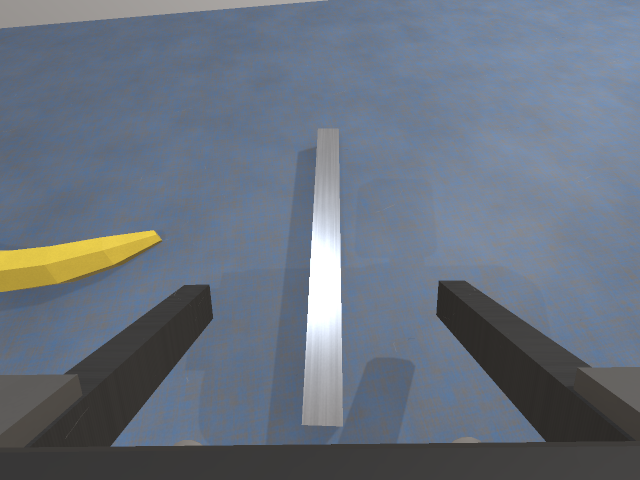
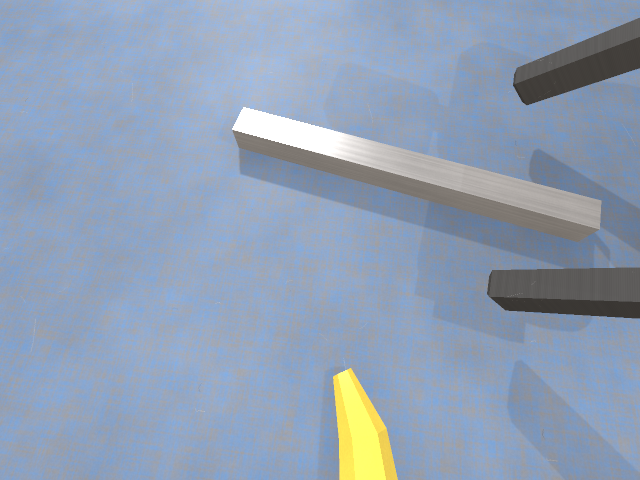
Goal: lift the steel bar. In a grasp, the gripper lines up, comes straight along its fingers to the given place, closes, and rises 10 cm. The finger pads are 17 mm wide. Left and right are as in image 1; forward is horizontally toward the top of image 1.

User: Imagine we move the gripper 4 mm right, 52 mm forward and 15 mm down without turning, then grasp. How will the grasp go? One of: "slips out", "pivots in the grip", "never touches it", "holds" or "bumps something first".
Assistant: holds

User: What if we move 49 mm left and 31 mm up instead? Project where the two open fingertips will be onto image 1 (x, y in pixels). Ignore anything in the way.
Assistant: (58, 271) and (333, 267)
